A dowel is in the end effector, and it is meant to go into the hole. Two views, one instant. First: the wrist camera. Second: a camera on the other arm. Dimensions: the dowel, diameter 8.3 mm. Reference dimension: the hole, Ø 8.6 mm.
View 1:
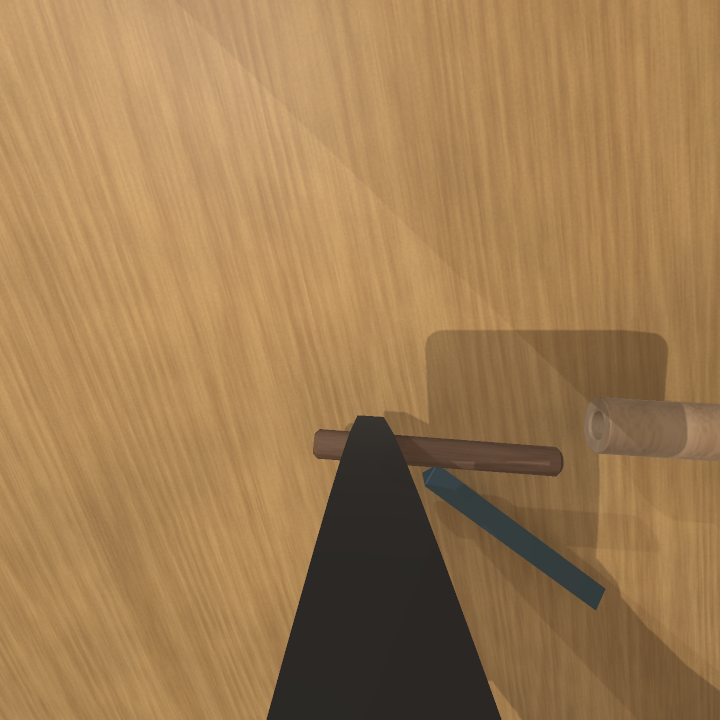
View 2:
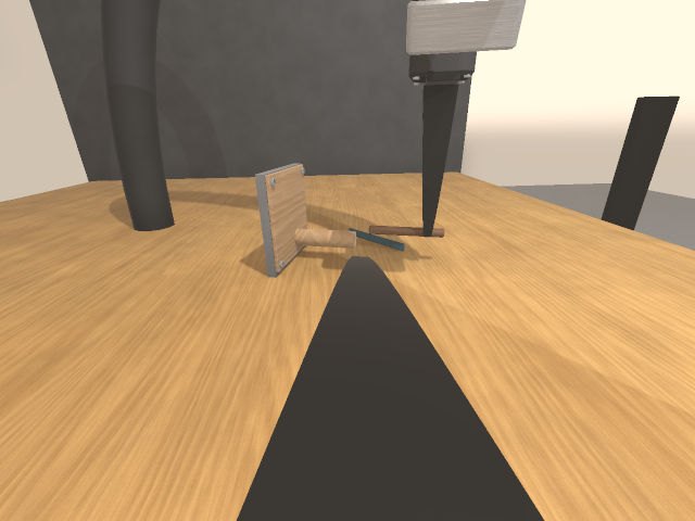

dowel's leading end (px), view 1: (559, 461)
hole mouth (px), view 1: (596, 425)
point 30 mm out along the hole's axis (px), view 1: (495, 418)
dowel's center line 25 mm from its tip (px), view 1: (472, 455)
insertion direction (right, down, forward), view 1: [1.00, 0.06, 0.01]
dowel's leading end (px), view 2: (369, 229)
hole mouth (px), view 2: (354, 239)
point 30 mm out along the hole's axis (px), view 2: (386, 241)
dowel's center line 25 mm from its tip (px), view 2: (395, 230)
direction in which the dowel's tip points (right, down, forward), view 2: [-0.98, -0.07, 0.20]
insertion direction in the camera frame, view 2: [-0.98, -0.06, 0.19]
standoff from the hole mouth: 12.6 mm
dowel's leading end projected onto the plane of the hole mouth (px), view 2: (356, 228)
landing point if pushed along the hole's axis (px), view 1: (602, 464)
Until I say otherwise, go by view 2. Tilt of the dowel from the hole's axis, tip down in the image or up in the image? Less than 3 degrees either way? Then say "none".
none
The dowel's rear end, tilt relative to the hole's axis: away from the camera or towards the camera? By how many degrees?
1 degree towards
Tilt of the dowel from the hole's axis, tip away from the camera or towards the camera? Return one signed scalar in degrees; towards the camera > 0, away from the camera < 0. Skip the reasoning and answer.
-1
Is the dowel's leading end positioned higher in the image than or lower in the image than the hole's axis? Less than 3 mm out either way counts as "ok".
higher
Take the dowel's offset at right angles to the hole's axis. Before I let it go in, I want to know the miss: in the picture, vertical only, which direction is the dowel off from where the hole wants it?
Up
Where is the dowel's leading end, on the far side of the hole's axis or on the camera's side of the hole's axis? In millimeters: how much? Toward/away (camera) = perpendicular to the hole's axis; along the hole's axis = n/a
5.5 mm to the far side
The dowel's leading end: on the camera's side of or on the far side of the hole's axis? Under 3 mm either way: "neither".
far side
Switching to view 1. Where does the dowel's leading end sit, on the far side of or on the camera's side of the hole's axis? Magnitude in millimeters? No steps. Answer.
4.0 mm to the camera's side
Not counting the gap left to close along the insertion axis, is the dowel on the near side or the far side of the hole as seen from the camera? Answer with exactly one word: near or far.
near
